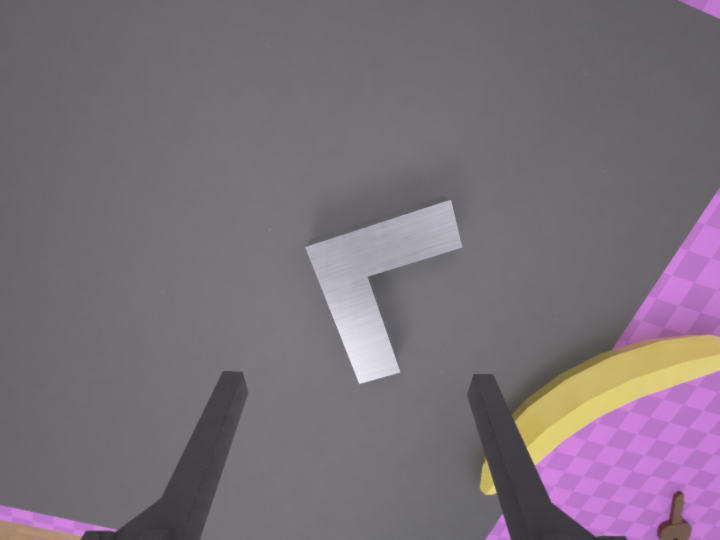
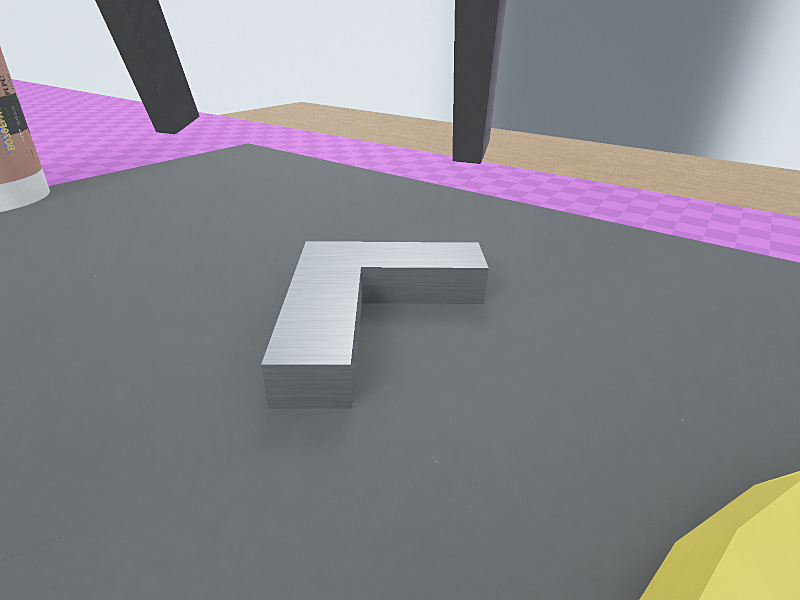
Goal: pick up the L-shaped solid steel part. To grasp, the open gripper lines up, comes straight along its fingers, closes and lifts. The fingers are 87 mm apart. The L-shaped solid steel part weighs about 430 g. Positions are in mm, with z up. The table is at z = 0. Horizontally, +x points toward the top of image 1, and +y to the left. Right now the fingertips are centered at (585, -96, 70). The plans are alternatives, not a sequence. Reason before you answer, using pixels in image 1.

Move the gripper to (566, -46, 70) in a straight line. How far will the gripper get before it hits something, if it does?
Path of the gripper's tip: (357, 383) to (236, 423)
Height above the table: 70 mm to 70 mm
Nothing is in the way.
Answer: All the way

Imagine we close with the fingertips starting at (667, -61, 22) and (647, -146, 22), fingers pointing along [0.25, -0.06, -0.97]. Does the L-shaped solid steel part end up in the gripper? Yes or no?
Open fingertips: (280, 160) and (466, 206)
Their height above the table: 22 mm
Way in: clear.
Between the pads: nothing. They close 4 mm short of it.
Answer: No

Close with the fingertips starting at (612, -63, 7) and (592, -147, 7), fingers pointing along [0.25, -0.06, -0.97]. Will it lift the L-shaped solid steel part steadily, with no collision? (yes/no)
Open fingertips: (297, 266) and (450, 300)
Their height above the table: 7 mm
Way in: clear.
The fingers overlap it by 11 mm from their tips.
Width at the pads: 32 mm
Once gripped, the pads press on it about 10° from head-on.
Weight: about 430 g
Center of mass: (373, 282)
The pads can hold that.
Answer: yes

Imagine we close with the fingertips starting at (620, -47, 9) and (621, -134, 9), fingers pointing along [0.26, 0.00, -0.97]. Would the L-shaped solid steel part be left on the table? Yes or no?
Open fingertips: (267, 253) and (431, 252)
Their height above the table: 9 mm
Way in: a finger hits the L-shaped solid steel part at (435, 254).
Answer: Yes

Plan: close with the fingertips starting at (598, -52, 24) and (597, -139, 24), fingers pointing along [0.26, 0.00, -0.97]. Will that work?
Open fingertips: (273, 303) and (444, 305)
Their height above the table: 24 mm
Way in: clear.
Between the pads: nothing. They close 6 mm short of it.
Answer: No.
